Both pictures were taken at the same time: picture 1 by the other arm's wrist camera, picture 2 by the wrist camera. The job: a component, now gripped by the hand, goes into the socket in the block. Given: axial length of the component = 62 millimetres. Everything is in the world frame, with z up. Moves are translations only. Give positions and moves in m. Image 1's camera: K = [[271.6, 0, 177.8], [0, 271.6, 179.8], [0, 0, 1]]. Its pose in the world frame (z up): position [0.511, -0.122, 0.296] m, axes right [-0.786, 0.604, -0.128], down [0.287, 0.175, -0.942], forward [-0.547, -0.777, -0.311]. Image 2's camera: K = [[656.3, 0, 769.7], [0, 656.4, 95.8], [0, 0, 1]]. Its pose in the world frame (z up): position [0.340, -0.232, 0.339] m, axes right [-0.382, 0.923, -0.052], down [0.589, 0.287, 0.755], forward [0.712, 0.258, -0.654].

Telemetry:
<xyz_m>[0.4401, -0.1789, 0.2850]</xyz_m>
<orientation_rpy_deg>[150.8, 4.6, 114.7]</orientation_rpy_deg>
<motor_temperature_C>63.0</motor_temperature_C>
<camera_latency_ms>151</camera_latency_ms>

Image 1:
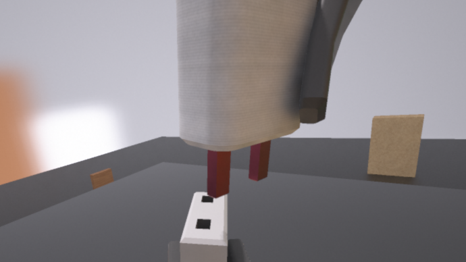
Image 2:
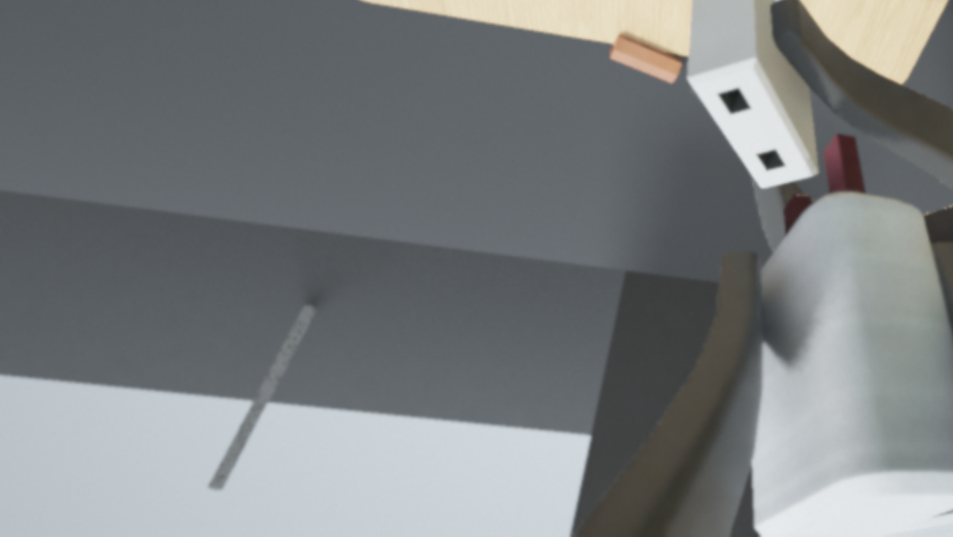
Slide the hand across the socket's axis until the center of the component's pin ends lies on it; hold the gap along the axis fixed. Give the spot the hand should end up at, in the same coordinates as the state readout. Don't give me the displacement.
[0.4453, -0.1905, 0.2862]
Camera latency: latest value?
151 ms
